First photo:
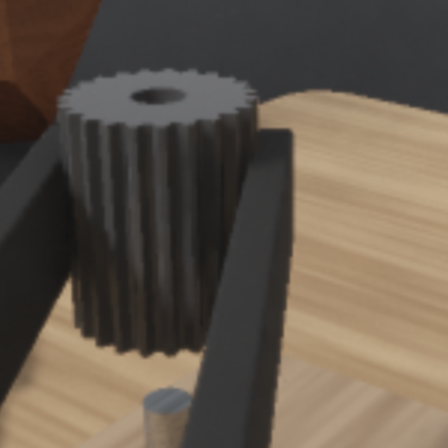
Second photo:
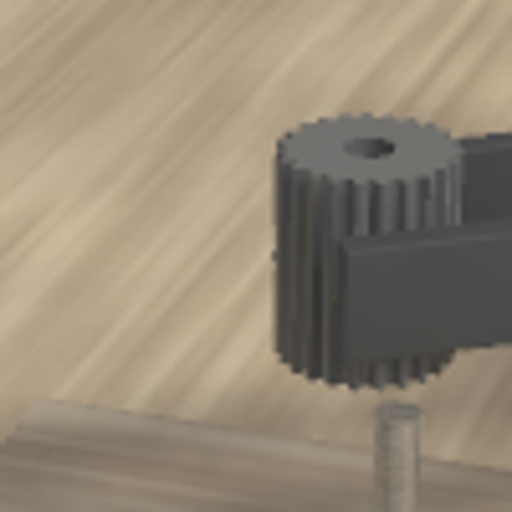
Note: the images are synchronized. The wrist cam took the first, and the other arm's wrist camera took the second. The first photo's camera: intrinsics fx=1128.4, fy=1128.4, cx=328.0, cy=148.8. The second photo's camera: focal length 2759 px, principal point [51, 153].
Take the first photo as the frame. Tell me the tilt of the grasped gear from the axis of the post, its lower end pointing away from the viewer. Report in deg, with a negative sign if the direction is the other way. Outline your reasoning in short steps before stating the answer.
If it were straight, the grasped gear would be seen about 63° from end-on
It's seen about 63° from end-on
Its top leans 63 - 63 = 0°
So: 0
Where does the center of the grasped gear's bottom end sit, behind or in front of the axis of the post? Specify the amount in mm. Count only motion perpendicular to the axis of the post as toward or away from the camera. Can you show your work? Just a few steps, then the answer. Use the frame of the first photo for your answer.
The first photo: lower end at [168, 310], post at [167, 400]
The second photo: lower end at [364, 349], post at [398, 411]
Let g be the gap along the axis, d the offset away from the first photo's camera, and s the offset to the right in the first photo
s ≈ 0.5 mm
In the first photo it looks 9.3 mm out along the axis: 0.85 g + 0.53 d = 9.3
In the second photo it looks -3.8 mm across the axis (right is positive): -0.87 d - 0.49 s = -3.8
Solving: g = 8.4 mm, d = 4.1 mm
So: behind, 4.1 mm
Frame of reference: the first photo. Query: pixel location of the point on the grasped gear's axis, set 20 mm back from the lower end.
[160, 133]
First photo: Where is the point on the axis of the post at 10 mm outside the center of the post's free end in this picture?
[163, 315]
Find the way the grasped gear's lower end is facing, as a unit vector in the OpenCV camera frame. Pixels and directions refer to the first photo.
[-0.01, 0.94, 0.33]
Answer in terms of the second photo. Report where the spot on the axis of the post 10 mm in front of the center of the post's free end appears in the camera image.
[400, 330]
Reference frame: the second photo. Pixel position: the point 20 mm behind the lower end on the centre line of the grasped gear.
[368, 181]
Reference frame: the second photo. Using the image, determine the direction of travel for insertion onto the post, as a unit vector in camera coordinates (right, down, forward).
[0.02, 0.92, 0.39]
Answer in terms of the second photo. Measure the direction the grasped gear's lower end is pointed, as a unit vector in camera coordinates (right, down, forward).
[0.02, 0.92, 0.39]
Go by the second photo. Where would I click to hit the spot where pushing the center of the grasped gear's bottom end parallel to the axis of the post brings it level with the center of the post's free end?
[362, 416]
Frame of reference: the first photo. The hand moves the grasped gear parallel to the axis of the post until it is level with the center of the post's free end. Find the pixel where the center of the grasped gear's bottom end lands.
[171, 379]
